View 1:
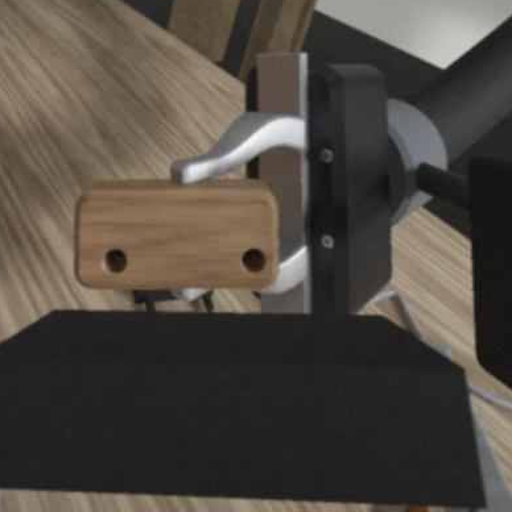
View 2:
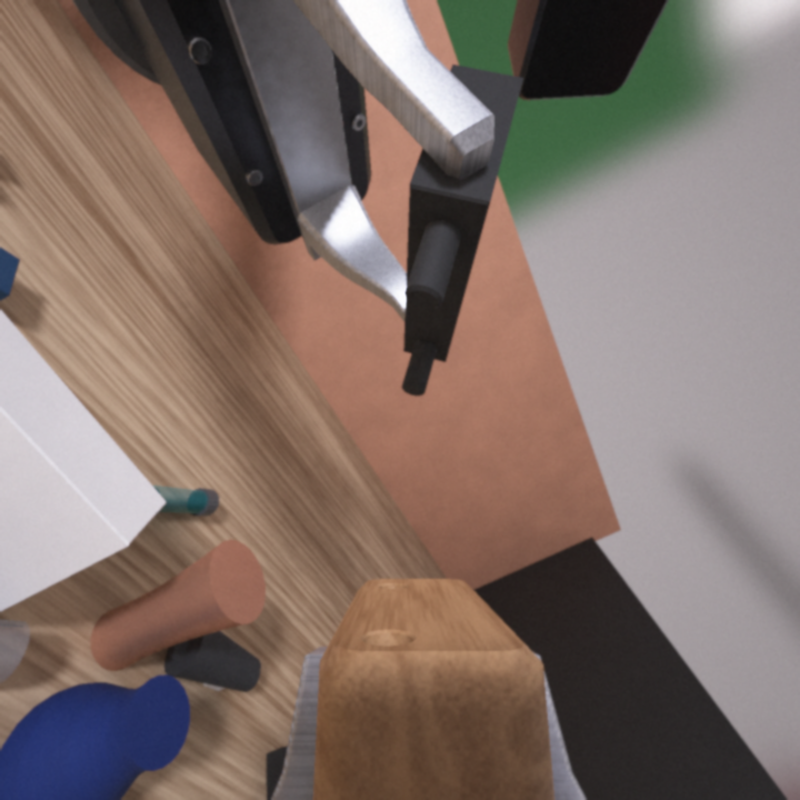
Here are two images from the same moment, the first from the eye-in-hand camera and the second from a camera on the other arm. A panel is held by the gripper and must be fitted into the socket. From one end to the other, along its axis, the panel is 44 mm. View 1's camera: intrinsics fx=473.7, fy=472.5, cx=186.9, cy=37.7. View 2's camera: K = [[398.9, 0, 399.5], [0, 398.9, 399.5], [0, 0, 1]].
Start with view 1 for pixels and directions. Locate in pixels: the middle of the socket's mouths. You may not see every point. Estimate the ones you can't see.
[184, 261]
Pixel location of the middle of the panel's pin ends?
[216, 332]
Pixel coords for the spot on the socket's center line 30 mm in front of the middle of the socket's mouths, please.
[183, 311]
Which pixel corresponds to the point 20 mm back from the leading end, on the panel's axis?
[215, 363]
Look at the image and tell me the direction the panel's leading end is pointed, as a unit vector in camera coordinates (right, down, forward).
[0.06, 0.33, 0.94]
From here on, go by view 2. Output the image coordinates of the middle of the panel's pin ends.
[416, 357]
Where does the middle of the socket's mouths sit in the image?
[391, 604]
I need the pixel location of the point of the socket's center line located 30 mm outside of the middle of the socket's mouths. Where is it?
[392, 449]
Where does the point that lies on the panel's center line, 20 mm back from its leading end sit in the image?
[439, 279]
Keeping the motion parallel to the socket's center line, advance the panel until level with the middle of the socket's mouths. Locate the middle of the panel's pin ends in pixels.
[419, 613]
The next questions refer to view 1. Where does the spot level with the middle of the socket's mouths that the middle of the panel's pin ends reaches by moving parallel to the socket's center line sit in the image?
[206, 243]
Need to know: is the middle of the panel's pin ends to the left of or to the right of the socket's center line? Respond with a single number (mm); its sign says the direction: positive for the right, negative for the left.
7.0
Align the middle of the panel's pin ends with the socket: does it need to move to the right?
no
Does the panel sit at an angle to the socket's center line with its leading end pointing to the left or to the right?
right
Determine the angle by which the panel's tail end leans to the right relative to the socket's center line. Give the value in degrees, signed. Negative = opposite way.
-3
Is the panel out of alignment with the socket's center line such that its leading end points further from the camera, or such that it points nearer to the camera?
further
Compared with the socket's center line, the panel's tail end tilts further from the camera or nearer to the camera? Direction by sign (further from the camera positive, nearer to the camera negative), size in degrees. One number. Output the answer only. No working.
-16
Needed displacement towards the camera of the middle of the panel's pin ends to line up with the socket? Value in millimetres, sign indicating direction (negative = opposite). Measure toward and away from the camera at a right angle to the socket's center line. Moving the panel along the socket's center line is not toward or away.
-4.8
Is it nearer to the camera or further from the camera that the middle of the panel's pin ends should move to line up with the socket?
further
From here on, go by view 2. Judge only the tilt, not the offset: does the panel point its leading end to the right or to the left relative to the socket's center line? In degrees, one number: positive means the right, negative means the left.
-16
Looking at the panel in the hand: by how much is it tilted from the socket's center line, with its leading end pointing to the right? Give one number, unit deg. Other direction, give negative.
-16
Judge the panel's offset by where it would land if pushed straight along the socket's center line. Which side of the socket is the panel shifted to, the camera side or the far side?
The camera side, 6.8 mm.
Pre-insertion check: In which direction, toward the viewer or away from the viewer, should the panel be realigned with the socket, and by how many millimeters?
Away from the viewer, 6.8 mm
